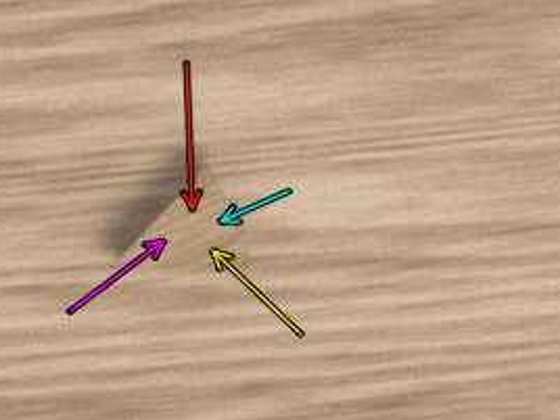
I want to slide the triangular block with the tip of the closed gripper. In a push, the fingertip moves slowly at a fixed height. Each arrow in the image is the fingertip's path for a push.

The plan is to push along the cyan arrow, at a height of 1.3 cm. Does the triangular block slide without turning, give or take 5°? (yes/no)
yes

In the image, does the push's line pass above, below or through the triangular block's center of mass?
Through it

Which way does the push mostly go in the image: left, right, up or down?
left

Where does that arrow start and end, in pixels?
From (289, 191) to (221, 221)
